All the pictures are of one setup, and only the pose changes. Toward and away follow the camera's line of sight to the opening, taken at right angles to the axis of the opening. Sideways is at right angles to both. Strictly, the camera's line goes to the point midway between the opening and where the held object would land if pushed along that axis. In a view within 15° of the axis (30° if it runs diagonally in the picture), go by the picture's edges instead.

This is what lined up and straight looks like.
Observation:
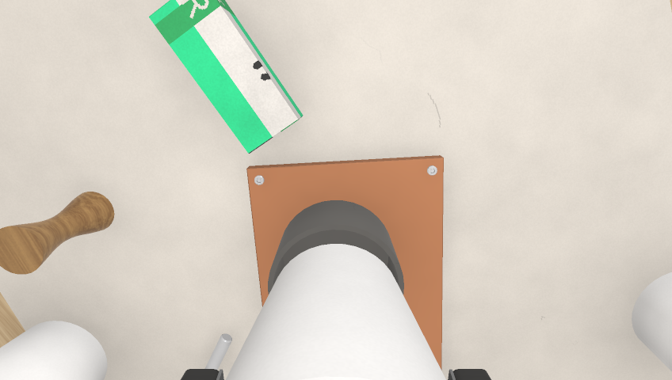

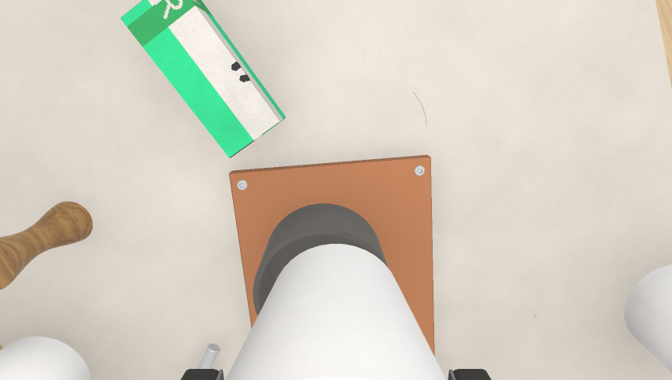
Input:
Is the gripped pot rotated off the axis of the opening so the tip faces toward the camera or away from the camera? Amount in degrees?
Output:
0 deg
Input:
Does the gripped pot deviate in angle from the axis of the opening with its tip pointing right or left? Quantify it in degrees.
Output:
2 deg right
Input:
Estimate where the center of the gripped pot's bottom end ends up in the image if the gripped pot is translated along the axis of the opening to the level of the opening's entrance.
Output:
(335, 295)
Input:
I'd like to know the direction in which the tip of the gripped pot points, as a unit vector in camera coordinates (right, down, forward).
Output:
[0.00, -0.25, 0.97]
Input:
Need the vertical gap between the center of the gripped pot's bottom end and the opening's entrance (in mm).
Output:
6

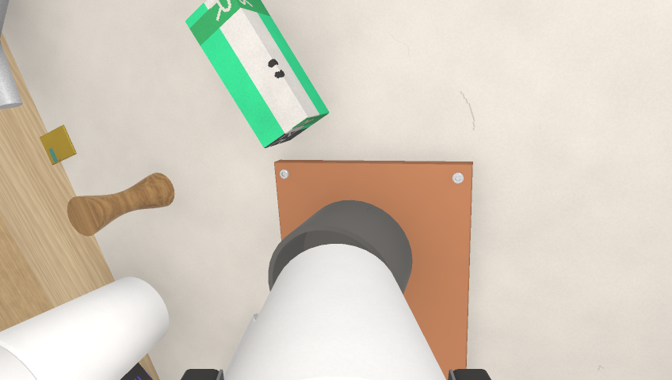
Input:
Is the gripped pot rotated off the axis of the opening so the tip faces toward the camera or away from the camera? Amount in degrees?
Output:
11 deg away
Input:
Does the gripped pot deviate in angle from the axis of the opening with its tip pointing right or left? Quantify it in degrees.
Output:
16 deg left
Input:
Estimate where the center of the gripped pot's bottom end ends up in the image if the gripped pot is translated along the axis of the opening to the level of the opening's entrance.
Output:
(342, 293)
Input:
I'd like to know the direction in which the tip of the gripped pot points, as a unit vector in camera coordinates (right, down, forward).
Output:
[0.00, -0.25, 0.97]
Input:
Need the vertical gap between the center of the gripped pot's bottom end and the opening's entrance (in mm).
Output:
8

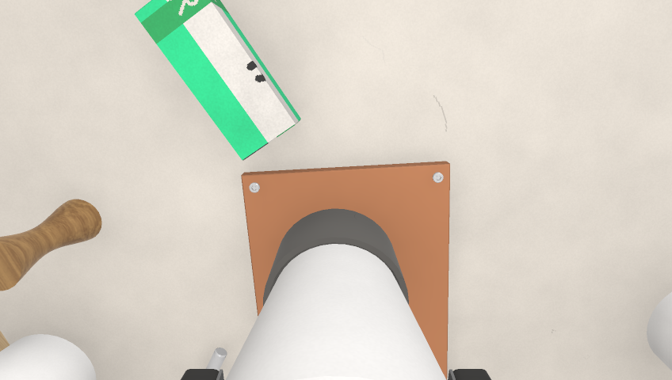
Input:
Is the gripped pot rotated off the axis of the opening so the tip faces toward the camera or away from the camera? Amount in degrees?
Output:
0 deg
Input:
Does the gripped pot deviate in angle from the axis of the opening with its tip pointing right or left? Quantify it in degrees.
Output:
0 deg
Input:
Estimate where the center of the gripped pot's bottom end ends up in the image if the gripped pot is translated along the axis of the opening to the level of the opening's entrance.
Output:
(336, 303)
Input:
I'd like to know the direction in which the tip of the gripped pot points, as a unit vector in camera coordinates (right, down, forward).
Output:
[0.00, -0.25, 0.97]
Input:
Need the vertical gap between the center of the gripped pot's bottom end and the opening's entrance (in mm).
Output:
0

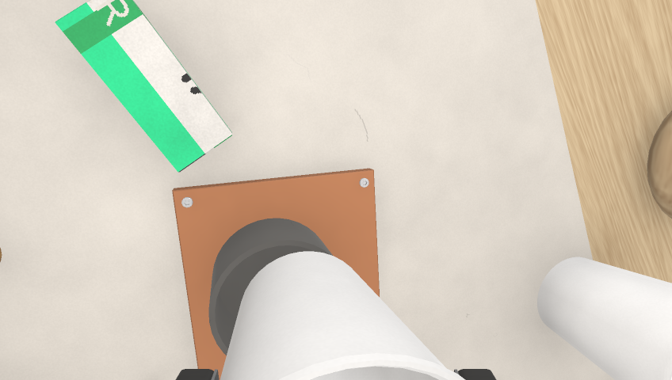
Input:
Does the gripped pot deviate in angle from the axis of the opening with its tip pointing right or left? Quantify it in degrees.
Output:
4 deg right
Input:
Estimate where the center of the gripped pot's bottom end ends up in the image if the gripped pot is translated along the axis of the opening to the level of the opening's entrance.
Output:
(302, 305)
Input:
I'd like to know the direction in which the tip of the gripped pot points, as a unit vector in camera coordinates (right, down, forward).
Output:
[-0.19, -0.18, 0.97]
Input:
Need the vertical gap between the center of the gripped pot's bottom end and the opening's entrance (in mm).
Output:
6

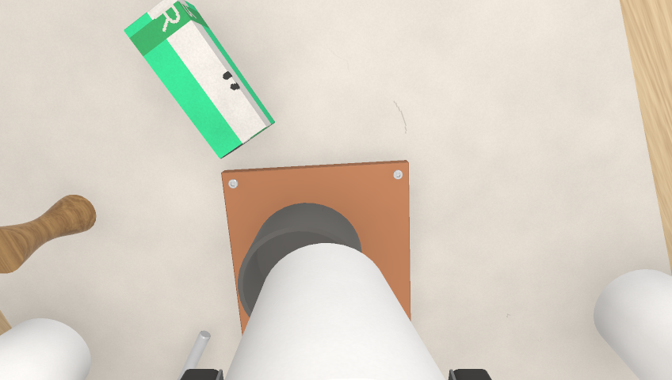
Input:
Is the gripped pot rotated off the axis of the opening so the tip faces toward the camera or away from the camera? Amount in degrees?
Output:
0 deg
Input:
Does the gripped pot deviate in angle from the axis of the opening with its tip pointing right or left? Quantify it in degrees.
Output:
4 deg left
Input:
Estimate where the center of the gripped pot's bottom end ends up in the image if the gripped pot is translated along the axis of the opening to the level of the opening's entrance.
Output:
(326, 278)
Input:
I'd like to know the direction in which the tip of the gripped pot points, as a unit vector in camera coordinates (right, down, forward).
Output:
[-0.07, -0.25, 0.97]
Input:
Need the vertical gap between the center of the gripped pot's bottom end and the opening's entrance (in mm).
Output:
20

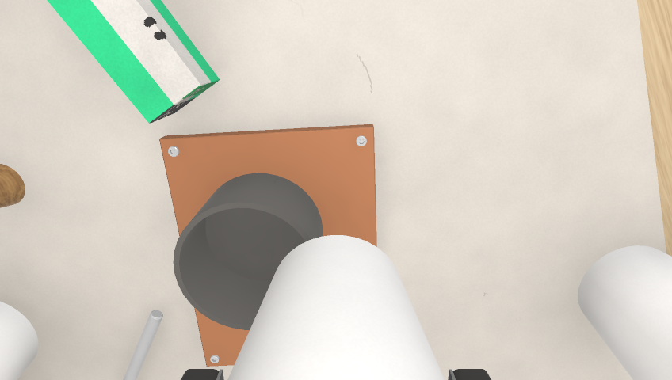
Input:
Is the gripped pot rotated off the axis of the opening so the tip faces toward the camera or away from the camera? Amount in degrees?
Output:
0 deg
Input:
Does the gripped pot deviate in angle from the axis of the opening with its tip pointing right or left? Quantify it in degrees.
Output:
0 deg
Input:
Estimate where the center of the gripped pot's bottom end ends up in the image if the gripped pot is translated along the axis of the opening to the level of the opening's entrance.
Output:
(336, 287)
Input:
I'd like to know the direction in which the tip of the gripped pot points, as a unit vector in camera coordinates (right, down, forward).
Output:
[0.00, -0.34, 0.94]
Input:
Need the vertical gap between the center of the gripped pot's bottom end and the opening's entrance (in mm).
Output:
4

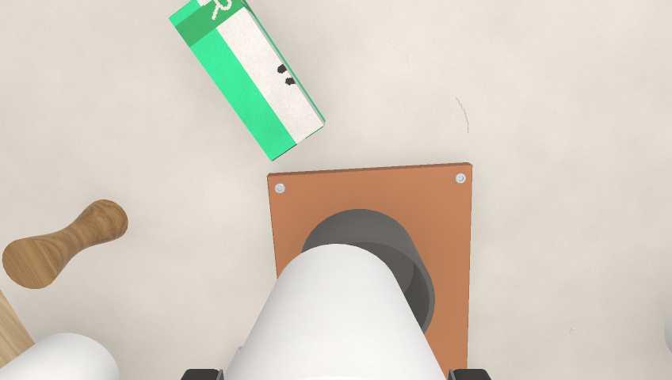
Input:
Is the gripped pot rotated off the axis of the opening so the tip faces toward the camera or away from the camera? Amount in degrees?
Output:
0 deg
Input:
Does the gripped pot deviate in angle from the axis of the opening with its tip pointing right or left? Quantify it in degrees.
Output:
0 deg
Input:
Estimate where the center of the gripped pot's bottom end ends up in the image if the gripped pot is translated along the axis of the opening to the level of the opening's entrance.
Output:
(336, 299)
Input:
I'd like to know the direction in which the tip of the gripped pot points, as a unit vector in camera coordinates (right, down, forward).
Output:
[0.01, -0.25, 0.97]
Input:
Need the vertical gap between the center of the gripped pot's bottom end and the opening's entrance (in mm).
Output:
3
